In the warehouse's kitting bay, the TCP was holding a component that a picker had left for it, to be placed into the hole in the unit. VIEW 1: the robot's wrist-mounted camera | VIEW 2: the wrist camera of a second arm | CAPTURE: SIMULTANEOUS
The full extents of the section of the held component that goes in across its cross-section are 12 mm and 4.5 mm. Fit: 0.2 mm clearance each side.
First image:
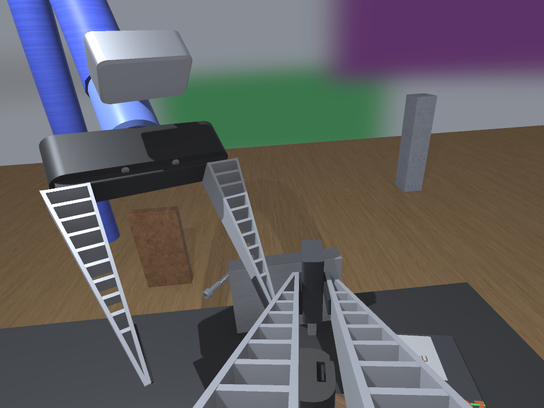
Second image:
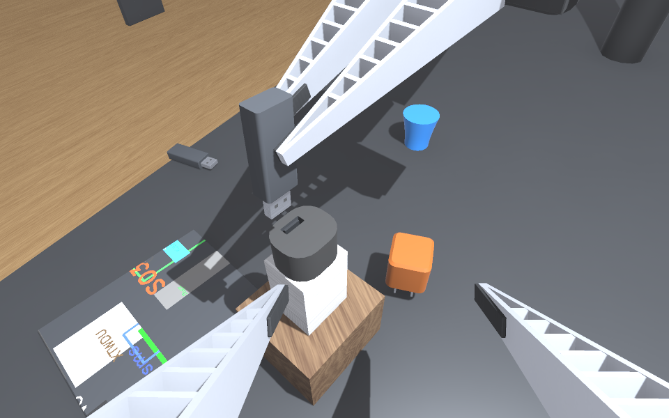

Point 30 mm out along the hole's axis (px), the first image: [321, 333]
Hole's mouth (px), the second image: [292, 225]
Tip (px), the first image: [311, 326]
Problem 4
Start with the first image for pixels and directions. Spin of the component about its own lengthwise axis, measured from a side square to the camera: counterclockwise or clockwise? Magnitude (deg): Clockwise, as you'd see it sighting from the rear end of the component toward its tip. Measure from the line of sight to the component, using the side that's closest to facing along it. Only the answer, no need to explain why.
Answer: Counterclockwise, 3 deg
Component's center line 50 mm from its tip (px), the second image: [266, 107]
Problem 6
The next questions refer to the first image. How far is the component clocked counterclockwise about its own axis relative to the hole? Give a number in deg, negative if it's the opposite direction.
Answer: +2
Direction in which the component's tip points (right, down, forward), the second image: [-0.02, 0.72, 0.69]
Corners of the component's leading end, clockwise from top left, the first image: [307, 317], [315, 317], [316, 335], [307, 335]
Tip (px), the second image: [278, 210]
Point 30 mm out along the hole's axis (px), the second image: [286, 180]
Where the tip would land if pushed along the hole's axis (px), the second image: [283, 243]
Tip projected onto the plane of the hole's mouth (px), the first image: [311, 354]
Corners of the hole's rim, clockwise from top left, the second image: [279, 229], [297, 215], [304, 220], [286, 234]
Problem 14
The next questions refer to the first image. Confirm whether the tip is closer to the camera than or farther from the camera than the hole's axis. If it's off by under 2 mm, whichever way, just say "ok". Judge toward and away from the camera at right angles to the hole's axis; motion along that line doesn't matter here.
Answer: Farther
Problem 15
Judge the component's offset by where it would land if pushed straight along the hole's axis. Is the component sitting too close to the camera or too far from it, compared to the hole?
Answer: Too far
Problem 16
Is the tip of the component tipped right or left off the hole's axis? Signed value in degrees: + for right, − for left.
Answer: 0
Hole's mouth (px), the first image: [321, 371]
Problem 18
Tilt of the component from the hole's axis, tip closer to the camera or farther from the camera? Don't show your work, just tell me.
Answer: Farther
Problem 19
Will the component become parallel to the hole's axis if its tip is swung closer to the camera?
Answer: Yes
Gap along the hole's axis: 23.0 mm
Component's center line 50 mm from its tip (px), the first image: [312, 255]
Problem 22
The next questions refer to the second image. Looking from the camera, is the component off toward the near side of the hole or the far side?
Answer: Near side
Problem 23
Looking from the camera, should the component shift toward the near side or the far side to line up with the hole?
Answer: Far side
